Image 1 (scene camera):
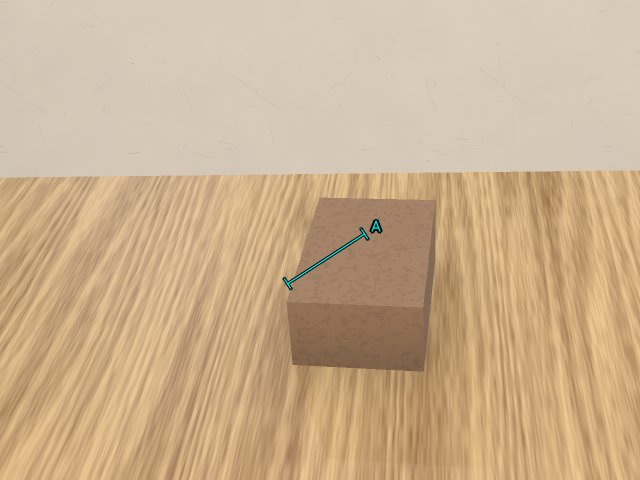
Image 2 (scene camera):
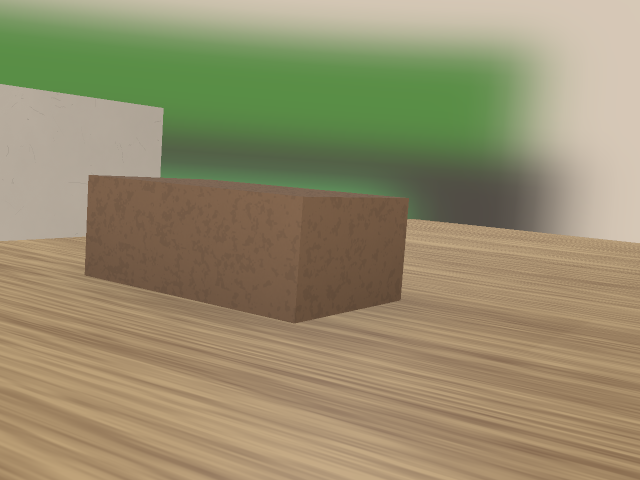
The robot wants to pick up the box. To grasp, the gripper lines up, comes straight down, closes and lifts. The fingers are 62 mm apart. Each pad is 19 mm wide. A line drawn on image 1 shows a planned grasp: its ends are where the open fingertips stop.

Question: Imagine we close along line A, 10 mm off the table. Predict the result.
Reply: It slips out as the fingers close.

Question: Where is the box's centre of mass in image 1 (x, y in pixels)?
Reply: [367, 278]
